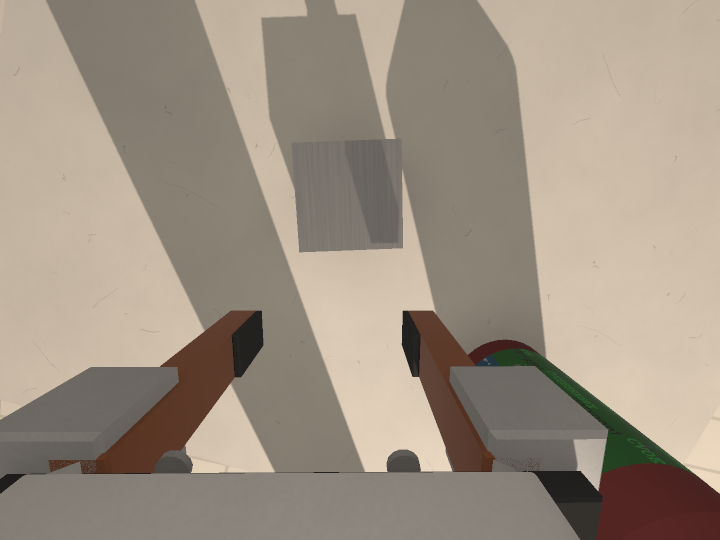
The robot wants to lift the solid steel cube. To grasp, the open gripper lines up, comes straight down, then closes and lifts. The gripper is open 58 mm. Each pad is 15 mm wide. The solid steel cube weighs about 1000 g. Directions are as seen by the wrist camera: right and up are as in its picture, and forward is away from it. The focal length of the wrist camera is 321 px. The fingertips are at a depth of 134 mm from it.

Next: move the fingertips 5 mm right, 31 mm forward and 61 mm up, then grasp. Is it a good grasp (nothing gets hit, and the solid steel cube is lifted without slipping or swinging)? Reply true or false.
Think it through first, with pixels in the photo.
Open fingertips: (291, 198) and (404, 198)
Their height above the table: 36 mm
Way in: clear.
The fingers overlap it by 14 mm from their tips.
Width at the pads: 50 mm
Once gripped, the pads press on it head-on.
Weight: about 1000 g
Center of mass: (350, 199), 0 mm horizontally from the middle of where it's gripped
The pads can hold that.
Answer: true
